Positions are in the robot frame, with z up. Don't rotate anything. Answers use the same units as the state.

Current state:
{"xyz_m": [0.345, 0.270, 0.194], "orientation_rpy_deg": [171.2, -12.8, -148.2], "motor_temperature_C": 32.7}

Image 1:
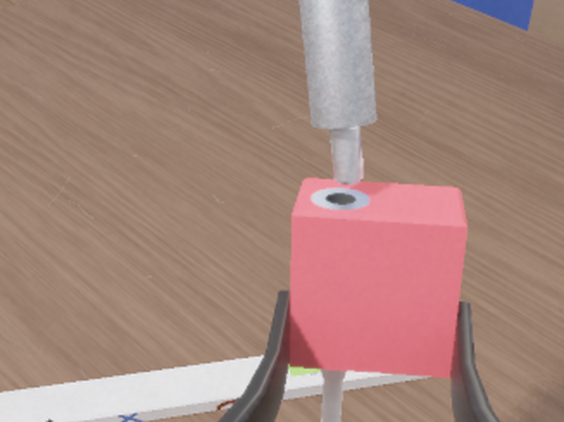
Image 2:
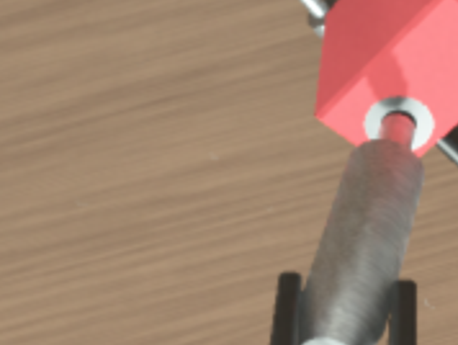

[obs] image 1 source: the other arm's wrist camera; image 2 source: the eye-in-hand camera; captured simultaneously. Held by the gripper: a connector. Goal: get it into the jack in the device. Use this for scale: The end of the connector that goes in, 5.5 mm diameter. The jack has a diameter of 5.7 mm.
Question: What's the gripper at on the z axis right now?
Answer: 0.194 m
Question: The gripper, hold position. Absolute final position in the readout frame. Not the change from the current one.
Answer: [0.345, 0.270, 0.194]
